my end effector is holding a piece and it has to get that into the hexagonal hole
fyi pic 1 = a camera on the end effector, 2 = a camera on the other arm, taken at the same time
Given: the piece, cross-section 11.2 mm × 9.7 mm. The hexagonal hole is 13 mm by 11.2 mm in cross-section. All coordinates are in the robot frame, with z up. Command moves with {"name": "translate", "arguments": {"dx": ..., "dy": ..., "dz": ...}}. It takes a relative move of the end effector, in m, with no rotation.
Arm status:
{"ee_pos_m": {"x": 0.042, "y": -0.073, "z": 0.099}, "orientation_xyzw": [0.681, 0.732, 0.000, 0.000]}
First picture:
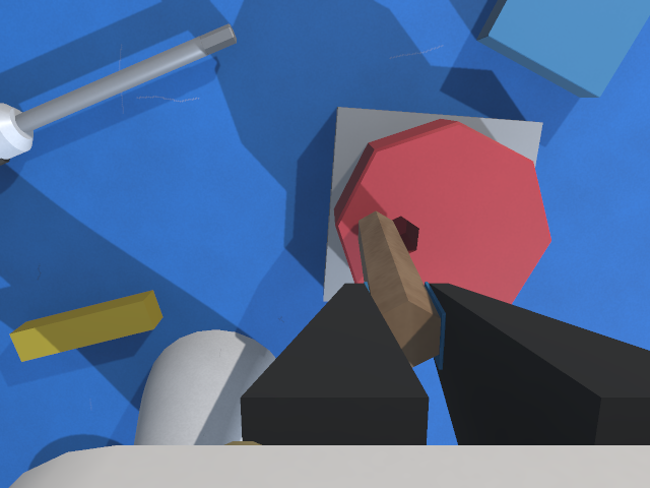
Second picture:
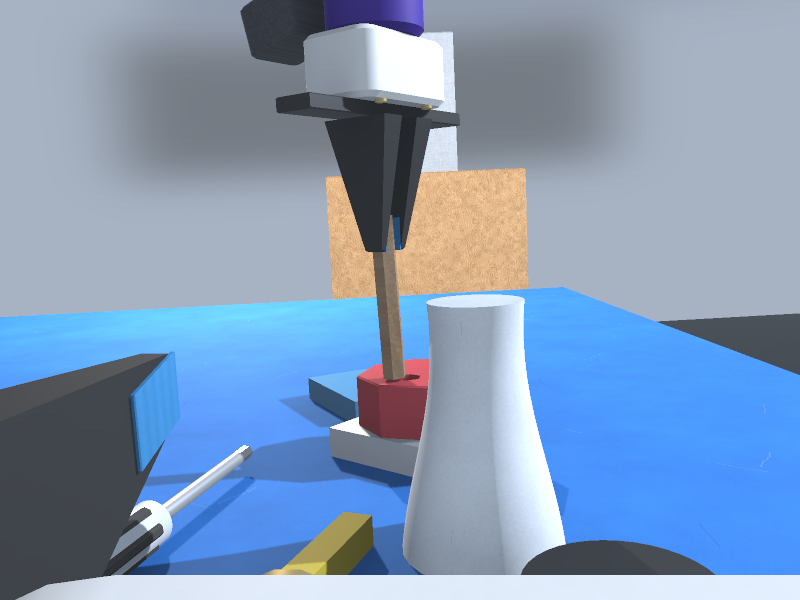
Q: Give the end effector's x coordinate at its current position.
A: 0.042 m
